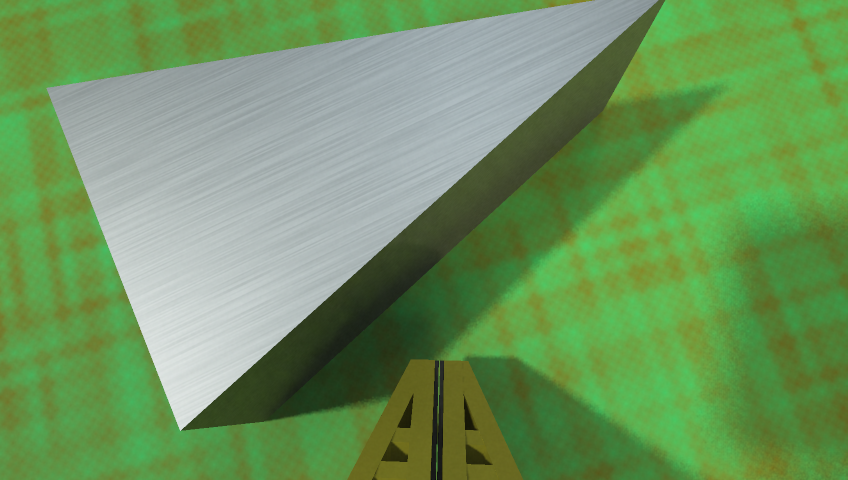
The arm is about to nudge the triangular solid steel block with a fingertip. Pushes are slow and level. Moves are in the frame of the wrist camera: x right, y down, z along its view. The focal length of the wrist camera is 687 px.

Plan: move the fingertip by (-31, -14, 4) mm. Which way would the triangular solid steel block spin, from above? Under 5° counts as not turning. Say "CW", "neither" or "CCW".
CW

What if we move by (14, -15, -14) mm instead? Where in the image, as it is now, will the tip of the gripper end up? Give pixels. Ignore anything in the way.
(534, 319)
